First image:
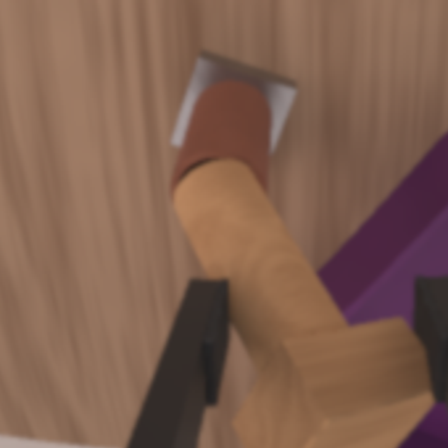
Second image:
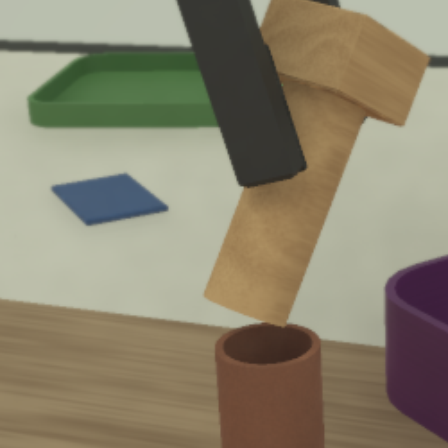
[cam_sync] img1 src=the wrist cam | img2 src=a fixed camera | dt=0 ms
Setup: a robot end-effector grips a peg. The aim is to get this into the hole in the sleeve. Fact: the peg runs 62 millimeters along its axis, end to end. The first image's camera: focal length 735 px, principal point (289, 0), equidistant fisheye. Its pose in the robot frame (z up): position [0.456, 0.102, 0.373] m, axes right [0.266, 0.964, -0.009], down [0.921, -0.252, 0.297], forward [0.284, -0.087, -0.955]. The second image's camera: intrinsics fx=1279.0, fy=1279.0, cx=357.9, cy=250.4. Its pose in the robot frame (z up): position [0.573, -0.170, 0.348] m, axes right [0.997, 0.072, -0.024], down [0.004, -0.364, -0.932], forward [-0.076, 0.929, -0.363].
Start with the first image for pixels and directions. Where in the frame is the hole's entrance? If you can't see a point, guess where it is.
(218, 193)
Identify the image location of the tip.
(213, 191)
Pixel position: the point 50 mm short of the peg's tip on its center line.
(325, 387)
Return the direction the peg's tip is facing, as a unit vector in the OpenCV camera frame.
[-0.43, -0.49, 0.76]
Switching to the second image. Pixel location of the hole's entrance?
(267, 344)
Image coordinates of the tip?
(244, 311)
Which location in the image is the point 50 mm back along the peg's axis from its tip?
(332, 79)
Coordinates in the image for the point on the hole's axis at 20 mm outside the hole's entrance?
(262, 252)
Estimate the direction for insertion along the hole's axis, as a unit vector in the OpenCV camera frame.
[0.02, 0.93, 0.36]
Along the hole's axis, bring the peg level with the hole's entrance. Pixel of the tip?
(245, 341)
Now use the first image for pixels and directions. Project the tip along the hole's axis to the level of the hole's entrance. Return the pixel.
(216, 174)
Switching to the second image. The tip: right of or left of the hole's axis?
left
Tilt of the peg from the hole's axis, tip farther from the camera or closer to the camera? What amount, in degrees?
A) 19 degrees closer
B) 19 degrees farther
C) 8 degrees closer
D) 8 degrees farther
A
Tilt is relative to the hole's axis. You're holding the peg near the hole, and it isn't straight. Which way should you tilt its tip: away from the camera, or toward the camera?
away
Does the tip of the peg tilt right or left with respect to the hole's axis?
left
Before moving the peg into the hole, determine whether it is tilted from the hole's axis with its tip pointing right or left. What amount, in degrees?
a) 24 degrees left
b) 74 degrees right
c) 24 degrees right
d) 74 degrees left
a
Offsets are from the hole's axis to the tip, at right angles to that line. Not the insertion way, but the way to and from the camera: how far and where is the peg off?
1.9 mm too far from the camera
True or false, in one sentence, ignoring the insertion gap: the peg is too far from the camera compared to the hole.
True, it is too far from the camera.
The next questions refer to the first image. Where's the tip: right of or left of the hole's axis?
left
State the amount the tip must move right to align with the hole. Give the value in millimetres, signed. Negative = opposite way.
1.1
